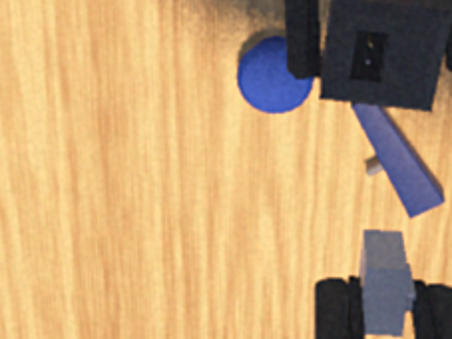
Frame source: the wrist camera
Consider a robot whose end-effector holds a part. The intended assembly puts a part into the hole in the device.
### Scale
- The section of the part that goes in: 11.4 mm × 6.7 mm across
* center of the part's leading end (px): (379, 257)
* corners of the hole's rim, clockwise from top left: (357, 30), (390, 33), (381, 82), (349, 79)
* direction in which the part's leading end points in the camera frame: [0.07, -0.47, 0.88]
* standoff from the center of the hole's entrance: 60.8 mm
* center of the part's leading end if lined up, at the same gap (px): (378, 214)
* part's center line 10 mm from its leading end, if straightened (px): (381, 293)
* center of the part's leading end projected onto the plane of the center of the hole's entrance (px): (370, 94)

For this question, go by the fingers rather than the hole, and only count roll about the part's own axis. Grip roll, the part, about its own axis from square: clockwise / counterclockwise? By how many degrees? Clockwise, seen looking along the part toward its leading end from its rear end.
0 deg

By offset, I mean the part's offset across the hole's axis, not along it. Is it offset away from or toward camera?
Away

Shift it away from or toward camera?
Toward

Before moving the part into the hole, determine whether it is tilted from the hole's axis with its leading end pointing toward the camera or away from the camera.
away
